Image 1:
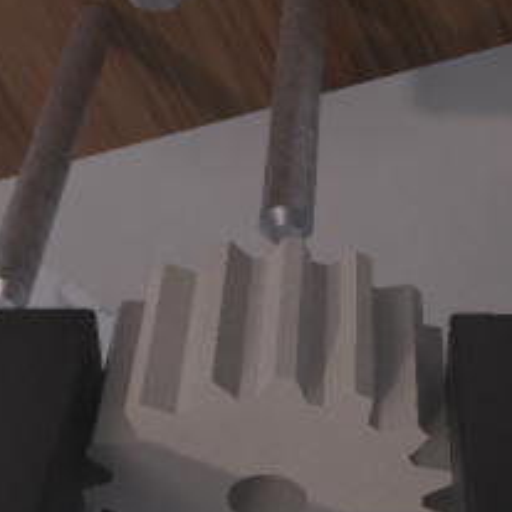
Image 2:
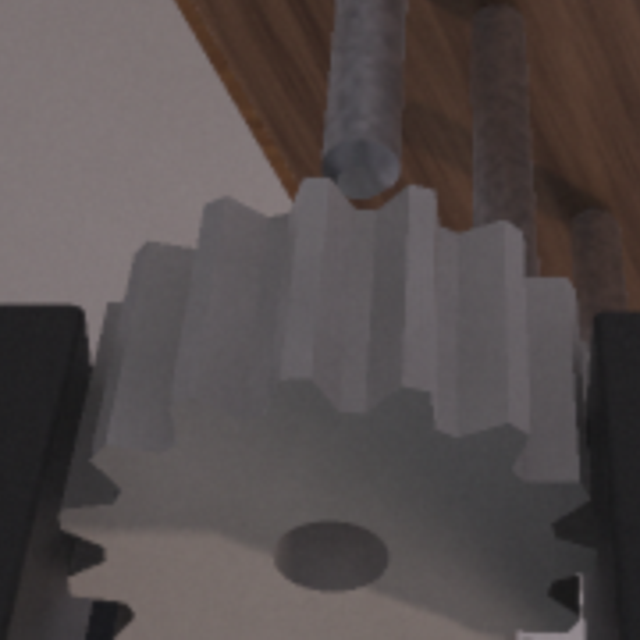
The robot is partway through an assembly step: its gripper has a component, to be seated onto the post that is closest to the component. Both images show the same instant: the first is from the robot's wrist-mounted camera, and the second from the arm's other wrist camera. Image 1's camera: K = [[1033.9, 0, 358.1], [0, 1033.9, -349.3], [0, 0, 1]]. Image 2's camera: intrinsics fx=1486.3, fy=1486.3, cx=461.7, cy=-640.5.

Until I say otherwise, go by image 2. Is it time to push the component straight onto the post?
Yes. It's lined up and straight, so slide it straight on.
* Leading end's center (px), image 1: [277, 353]
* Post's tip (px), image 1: [285, 236]
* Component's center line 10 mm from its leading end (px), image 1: [267, 487]
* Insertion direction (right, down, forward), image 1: [0.01, -0.39, 0.92]
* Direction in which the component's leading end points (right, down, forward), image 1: [0.00, -0.39, 0.92]
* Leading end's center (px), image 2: [346, 348]
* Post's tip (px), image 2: [359, 183]
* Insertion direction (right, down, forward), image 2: [-0.01, -0.39, 0.92]
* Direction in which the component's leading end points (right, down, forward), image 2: [0.00, -0.39, 0.92]
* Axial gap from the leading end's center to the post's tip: 11 mm
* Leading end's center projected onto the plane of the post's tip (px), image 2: [357, 182]
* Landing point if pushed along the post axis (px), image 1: [287, 237]
